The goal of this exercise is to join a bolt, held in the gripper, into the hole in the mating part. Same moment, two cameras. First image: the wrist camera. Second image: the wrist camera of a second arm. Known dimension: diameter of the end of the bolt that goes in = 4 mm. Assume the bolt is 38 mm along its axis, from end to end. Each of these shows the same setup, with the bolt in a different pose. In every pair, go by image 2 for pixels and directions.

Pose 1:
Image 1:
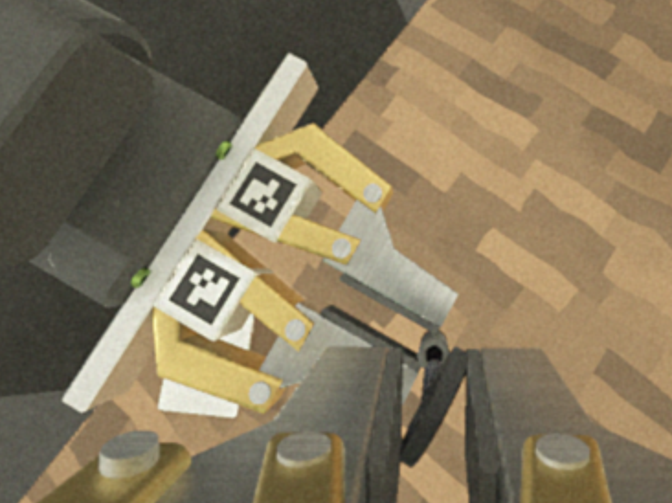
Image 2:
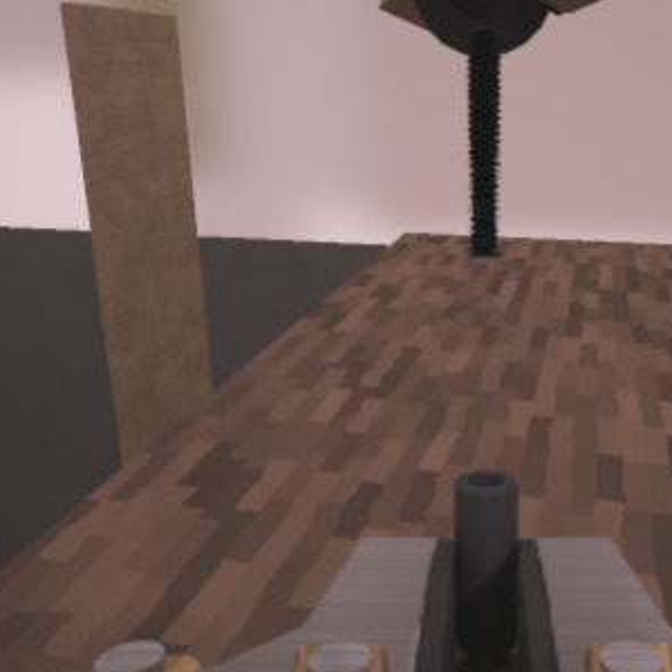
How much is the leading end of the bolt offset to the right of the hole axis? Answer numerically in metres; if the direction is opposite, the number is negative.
-0.0001

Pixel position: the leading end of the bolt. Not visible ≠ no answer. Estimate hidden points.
(484, 256)

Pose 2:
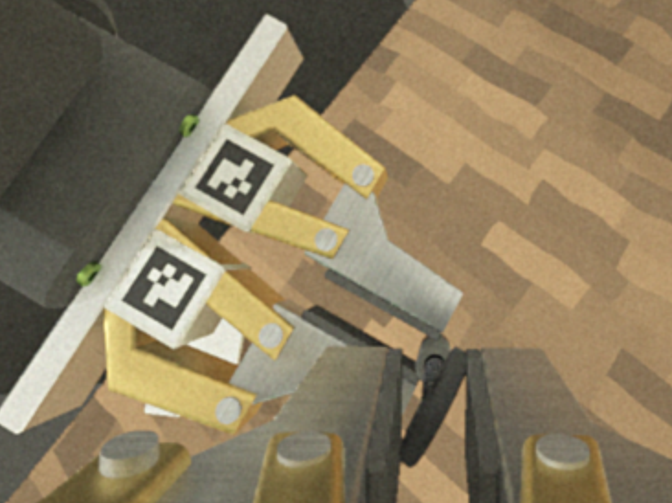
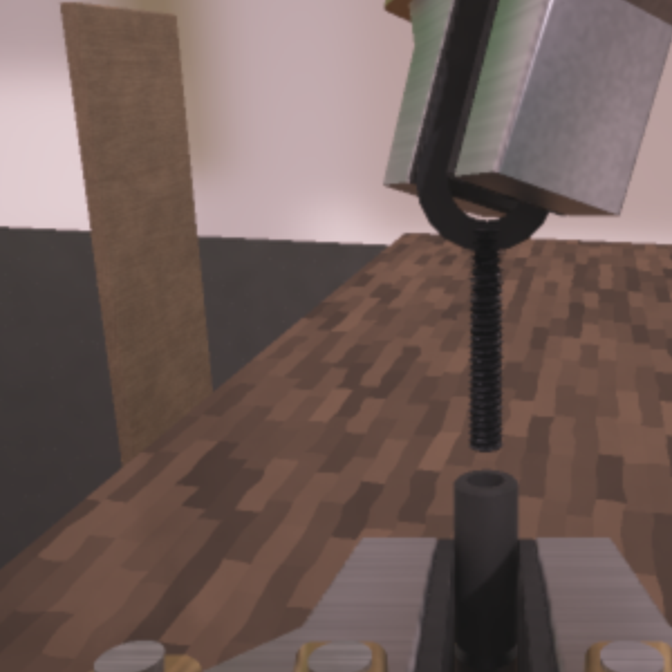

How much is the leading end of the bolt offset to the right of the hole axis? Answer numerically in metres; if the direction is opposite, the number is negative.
0.0000

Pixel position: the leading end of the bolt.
(485, 447)

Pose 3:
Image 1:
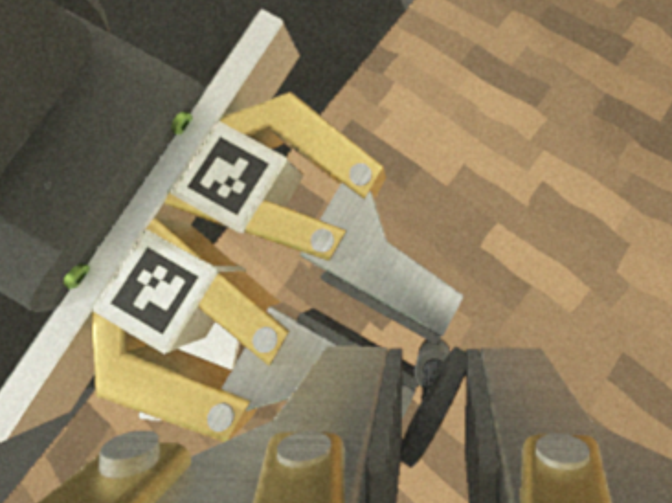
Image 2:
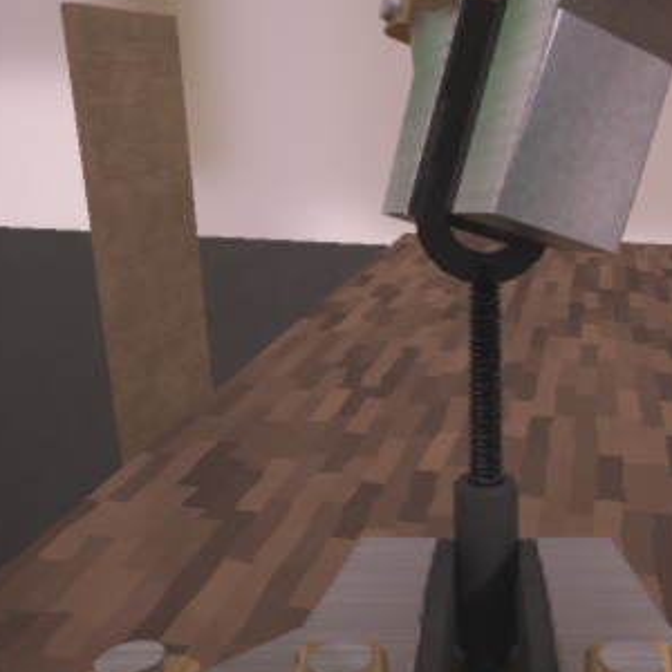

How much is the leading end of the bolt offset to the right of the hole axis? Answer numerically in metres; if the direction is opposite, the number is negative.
0.0000

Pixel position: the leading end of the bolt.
(485, 478)

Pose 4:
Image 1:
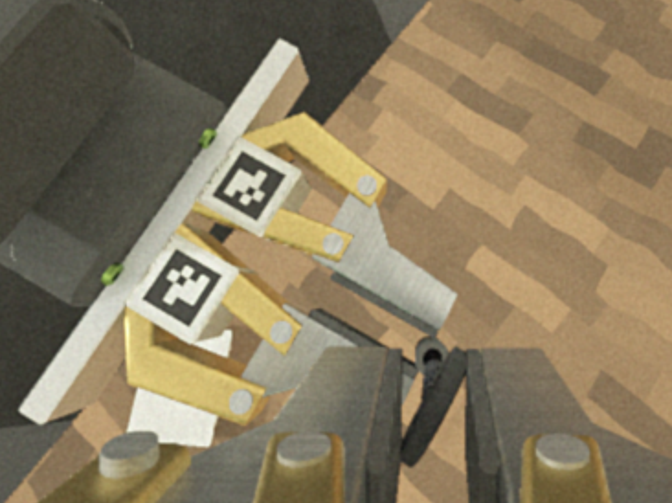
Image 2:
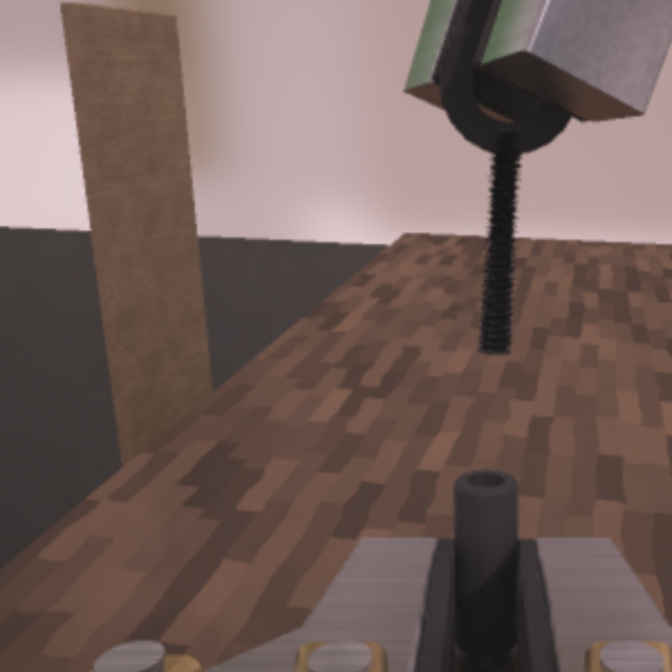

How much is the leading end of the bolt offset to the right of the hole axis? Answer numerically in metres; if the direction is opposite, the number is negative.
0.0010

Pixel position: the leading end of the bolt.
(494, 352)

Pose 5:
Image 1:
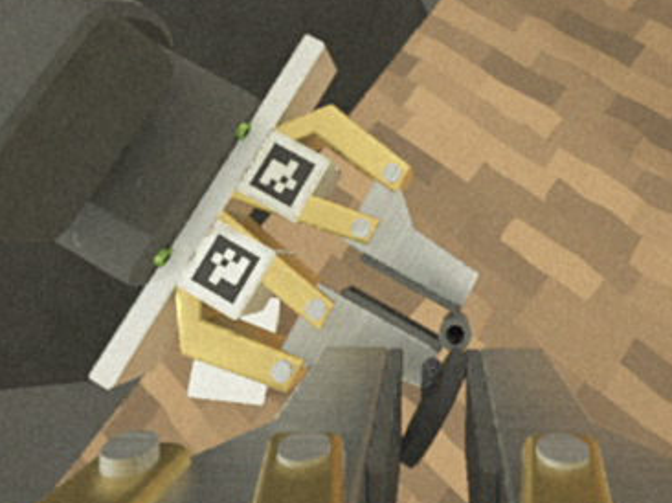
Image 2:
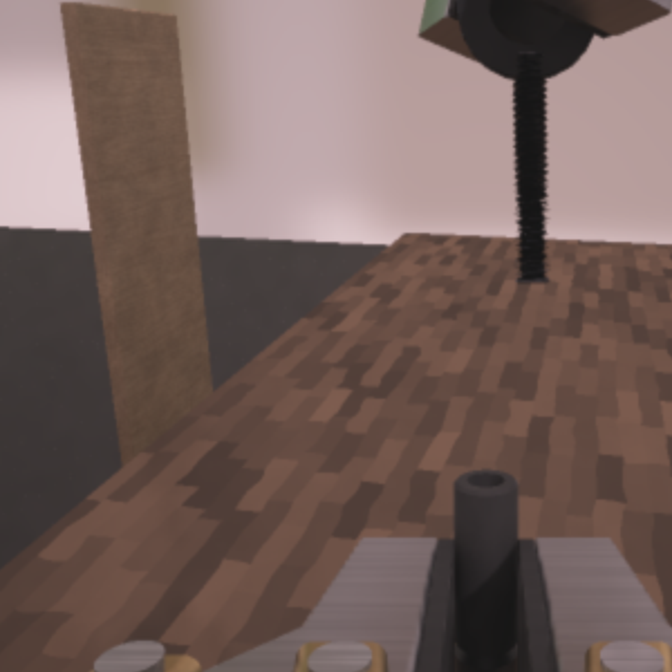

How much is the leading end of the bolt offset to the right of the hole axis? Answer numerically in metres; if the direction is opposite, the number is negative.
0.0053

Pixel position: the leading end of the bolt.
(532, 282)

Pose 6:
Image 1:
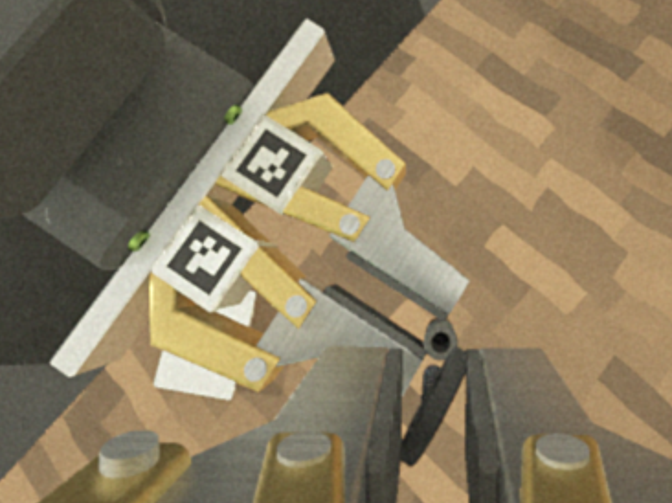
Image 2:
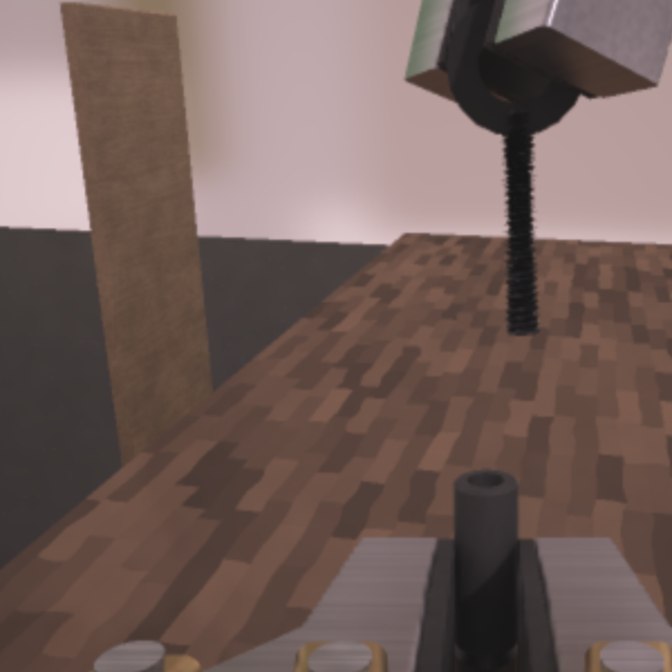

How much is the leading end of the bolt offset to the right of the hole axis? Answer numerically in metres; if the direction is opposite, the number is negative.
0.0043

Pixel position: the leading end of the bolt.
(522, 332)
